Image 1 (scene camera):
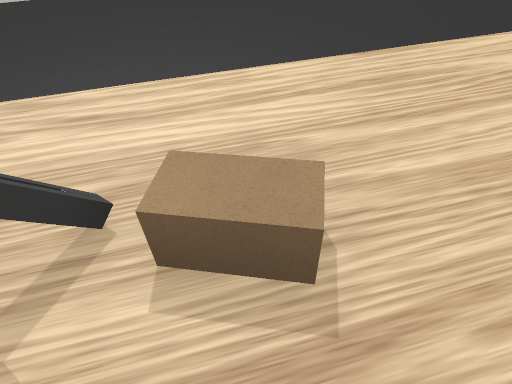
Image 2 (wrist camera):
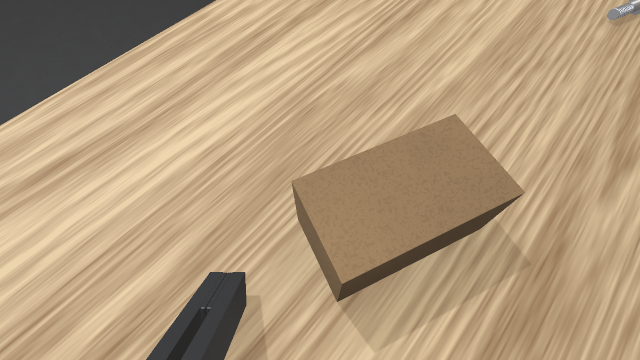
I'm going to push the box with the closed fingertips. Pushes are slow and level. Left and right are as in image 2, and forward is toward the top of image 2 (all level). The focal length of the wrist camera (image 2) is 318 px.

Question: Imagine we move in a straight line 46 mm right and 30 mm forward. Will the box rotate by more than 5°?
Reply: Yes

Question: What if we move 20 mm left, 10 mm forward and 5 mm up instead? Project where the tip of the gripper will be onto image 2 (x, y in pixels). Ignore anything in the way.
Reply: [182, 262]
